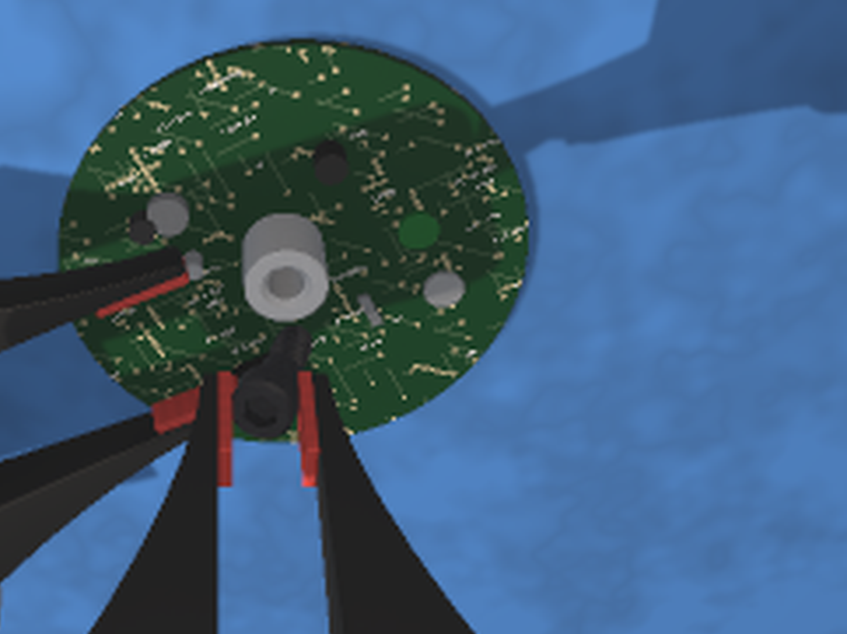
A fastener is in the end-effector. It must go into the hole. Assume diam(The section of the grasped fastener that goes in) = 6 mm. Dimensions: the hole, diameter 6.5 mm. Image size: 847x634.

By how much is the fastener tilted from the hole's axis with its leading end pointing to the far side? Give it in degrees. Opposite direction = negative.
12

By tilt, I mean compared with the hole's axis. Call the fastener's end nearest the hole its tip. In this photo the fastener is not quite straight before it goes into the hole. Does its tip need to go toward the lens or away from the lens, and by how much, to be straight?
Toward the lens, 12°

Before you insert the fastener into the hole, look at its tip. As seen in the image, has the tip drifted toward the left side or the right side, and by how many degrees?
The right side, 15 degrees

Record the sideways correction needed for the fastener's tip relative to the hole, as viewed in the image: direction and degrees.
Left, 15°

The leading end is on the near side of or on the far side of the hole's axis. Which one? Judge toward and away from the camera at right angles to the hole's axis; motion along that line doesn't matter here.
near side

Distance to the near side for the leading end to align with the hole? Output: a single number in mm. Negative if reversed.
-5.6
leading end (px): (295, 341)
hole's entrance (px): (286, 287)
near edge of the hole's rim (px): (285, 272)
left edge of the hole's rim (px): (268, 289)
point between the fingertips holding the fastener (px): (264, 388)
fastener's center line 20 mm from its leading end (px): (265, 402)
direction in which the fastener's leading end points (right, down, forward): [0.27, -0.44, 0.86]
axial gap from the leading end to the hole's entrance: 23.1 mm
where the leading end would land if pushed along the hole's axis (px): (287, 260)
